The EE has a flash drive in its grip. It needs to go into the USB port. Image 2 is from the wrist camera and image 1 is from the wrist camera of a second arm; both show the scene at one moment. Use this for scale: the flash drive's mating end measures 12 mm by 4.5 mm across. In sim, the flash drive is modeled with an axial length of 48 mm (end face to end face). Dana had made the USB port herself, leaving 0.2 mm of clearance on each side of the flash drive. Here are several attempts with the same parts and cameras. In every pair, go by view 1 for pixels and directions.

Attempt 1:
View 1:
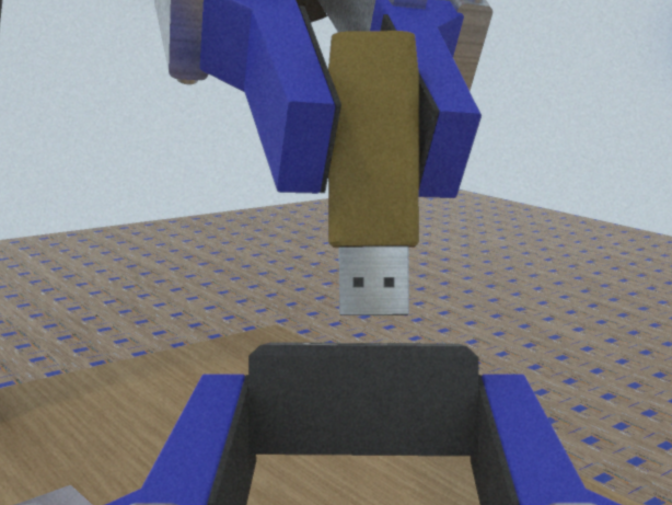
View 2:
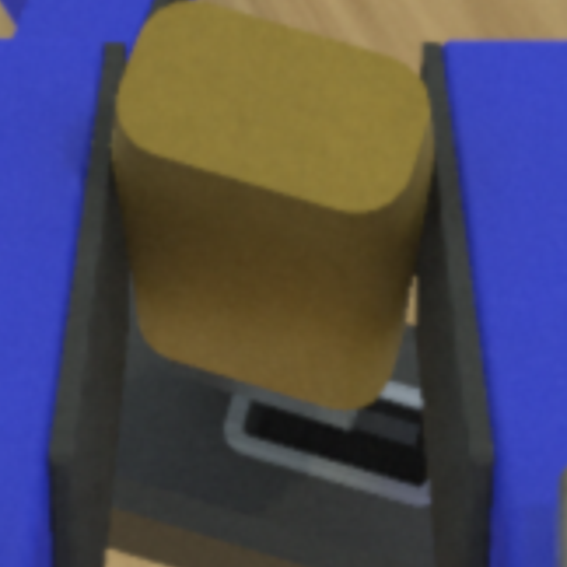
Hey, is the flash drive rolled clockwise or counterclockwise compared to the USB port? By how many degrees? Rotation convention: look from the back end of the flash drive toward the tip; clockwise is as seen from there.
1 deg clockwise

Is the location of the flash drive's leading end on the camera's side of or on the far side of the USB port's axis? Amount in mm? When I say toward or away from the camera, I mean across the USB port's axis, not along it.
1.0 mm to the camera's side

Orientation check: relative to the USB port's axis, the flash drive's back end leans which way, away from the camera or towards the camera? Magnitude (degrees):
1 deg towards

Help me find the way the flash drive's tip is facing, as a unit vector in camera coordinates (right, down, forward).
[0.00, 1.00, 0.02]

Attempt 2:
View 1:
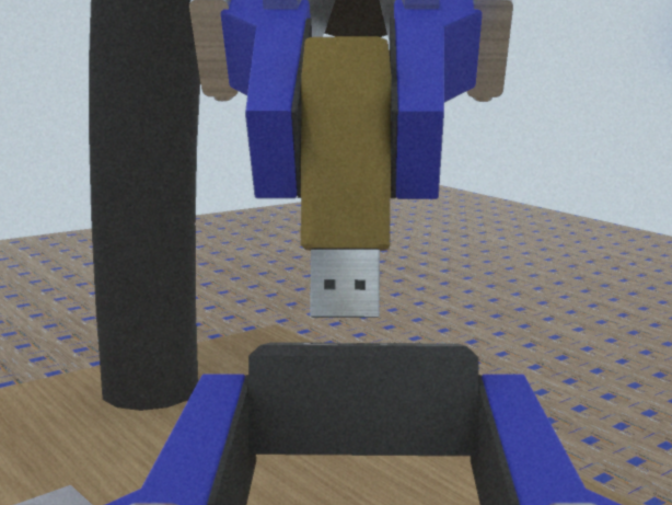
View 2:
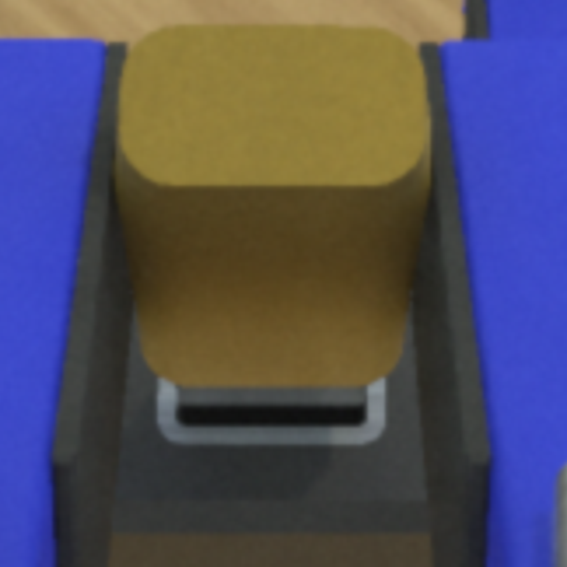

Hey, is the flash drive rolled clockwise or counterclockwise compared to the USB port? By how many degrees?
0 deg

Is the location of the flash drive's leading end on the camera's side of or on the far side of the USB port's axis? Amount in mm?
0.0 mm

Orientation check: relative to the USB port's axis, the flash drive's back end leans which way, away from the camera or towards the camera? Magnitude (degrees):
0 deg

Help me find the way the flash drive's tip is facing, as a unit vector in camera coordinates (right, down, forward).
[-0.01, 1.00, 0.01]

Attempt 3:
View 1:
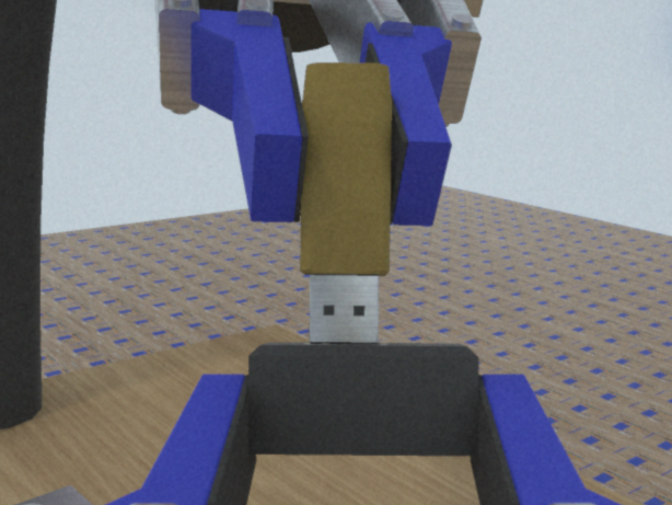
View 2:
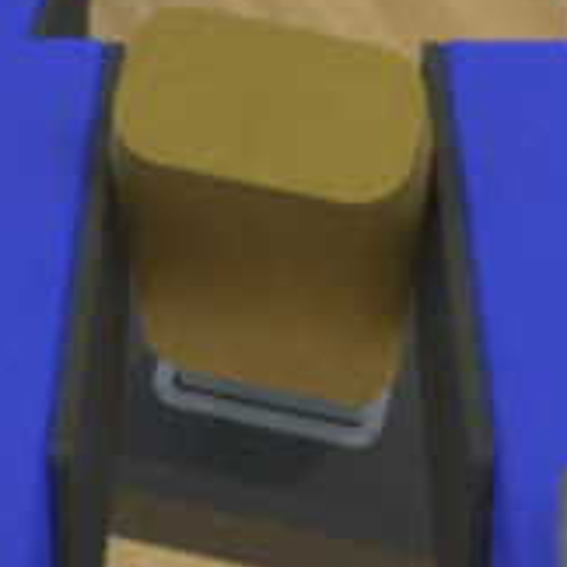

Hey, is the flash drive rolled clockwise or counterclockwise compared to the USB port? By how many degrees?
0 deg

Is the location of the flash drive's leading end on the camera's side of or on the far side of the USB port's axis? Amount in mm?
0.0 mm

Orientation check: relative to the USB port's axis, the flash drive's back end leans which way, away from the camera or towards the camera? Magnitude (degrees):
0 deg

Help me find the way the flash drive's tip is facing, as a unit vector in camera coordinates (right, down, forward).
[-0.01, 1.00, 0.01]

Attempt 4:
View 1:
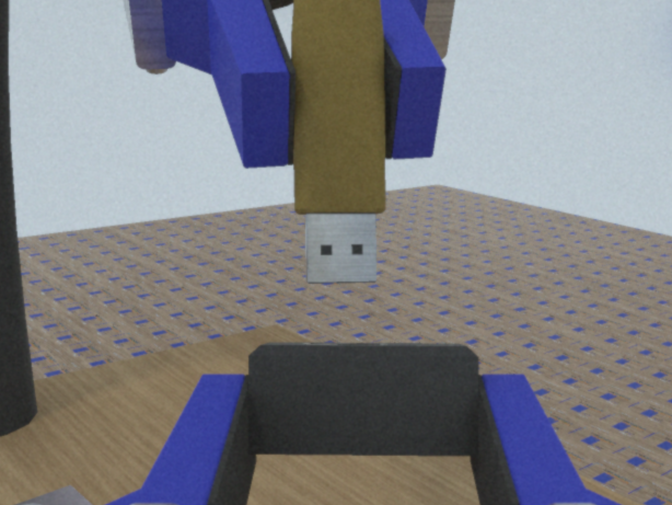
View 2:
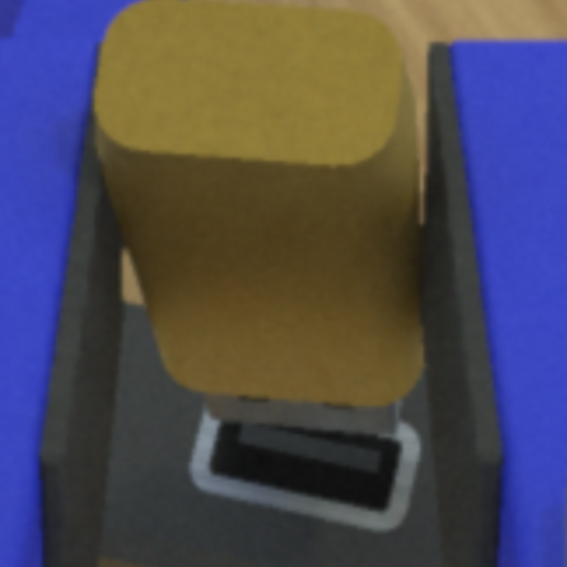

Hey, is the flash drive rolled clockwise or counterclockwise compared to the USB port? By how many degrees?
8 deg counterclockwise

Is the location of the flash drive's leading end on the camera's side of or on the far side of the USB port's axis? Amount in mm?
1.7 mm to the camera's side

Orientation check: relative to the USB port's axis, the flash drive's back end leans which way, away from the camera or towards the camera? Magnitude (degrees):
4 deg towards

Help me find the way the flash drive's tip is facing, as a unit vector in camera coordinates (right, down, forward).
[0.01, 1.00, 0.07]
